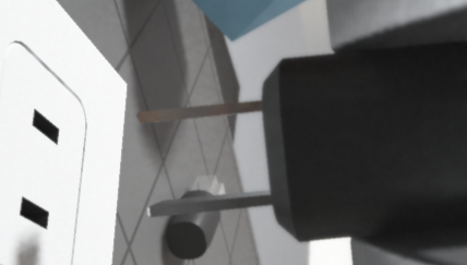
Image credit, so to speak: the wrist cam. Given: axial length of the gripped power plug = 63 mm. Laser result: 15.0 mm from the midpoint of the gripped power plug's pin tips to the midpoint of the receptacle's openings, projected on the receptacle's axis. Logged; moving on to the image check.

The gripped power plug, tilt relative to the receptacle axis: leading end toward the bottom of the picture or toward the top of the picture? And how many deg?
1° down
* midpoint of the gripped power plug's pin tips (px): x=149, y=163

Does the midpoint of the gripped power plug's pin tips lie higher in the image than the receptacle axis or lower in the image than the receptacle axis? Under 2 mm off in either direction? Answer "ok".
ok

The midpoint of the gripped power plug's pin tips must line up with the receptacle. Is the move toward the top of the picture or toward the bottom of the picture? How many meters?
0.000 m

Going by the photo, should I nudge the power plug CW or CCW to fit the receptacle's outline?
Nudge it 25° CW.

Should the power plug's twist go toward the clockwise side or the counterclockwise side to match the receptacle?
clockwise
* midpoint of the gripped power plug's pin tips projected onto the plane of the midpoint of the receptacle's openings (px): x=41, y=171

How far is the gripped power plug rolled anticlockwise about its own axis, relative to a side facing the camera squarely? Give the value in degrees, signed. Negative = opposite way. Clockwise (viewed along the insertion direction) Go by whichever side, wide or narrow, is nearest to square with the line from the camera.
+3
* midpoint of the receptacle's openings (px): x=40, y=169
